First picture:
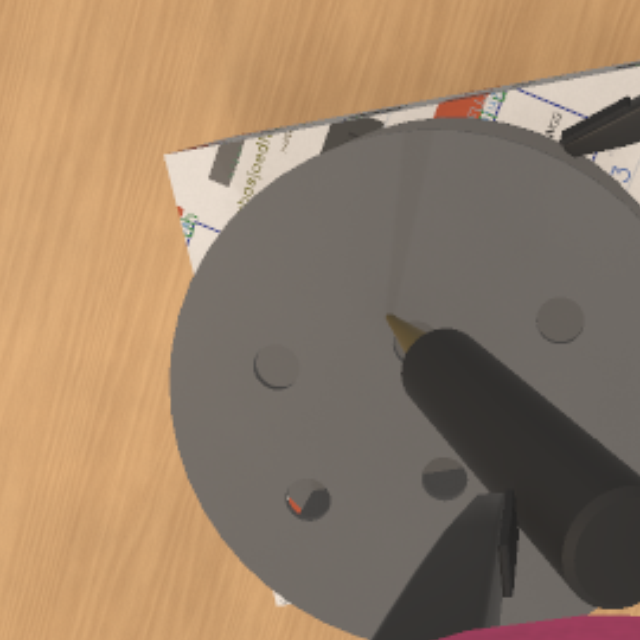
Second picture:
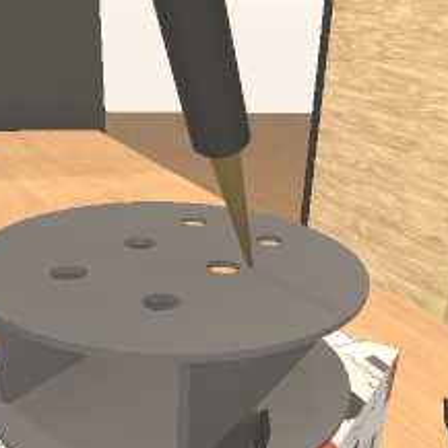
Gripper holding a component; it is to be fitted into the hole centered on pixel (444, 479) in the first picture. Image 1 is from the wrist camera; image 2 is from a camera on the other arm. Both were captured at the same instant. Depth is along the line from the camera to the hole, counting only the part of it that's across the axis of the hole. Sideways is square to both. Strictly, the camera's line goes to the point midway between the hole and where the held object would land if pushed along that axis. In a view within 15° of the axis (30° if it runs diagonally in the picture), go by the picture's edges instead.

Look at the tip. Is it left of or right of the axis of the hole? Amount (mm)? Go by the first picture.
Left, 23.3 mm
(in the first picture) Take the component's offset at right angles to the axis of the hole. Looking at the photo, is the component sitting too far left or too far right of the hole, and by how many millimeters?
Too far left, 23.3 mm
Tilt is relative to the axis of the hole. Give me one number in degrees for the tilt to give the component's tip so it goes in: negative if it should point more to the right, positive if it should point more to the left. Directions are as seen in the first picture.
-20°
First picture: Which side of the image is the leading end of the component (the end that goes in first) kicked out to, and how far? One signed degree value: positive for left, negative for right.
20°
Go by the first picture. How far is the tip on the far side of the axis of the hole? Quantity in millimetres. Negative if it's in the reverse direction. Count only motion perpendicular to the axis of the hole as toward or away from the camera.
-27.8
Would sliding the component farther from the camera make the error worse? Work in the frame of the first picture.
No
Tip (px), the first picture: (389, 317)
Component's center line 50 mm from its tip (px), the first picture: (460, 387)
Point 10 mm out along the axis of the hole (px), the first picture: (439, 497)
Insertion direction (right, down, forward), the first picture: [0.06, -0.25, 0.97]
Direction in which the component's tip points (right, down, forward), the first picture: [-0.32, -0.24, 0.92]
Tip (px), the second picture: (250, 266)
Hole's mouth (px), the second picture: (140, 243)
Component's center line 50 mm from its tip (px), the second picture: (212, 100)
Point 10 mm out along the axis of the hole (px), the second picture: (139, 211)
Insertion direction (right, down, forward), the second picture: [-0.11, 0.88, 0.46]
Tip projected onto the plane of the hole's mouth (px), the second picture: (250, 267)
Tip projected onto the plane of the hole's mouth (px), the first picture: (390, 316)
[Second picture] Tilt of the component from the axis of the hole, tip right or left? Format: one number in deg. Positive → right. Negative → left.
+15
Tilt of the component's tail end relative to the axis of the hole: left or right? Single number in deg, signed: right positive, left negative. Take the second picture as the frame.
-15
